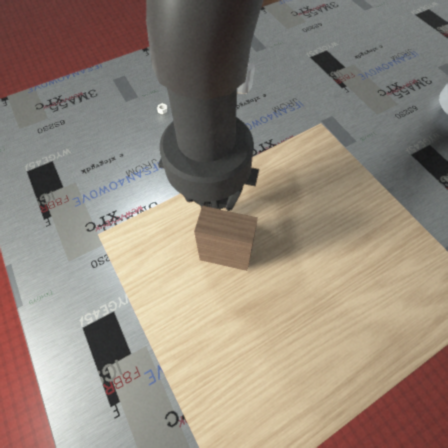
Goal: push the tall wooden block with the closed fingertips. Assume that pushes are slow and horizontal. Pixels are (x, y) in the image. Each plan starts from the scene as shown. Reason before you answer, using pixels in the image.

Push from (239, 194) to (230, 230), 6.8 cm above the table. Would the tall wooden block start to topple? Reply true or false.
Center of mass: (226, 240)
The push is 6.8 cm up, and the edge of the base is 1.5 cm past the center of mass.
Tipping takes table friction over about 0.2, and most tables have more.
Answer: true

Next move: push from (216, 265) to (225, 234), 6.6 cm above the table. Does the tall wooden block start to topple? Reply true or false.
Center of mass: (226, 240)
The push is 6.6 cm up, and the edge of the base is 1.5 cm past the center of mass.
Tipping takes table friction over about 0.2, and most tables have more.
Answer: true
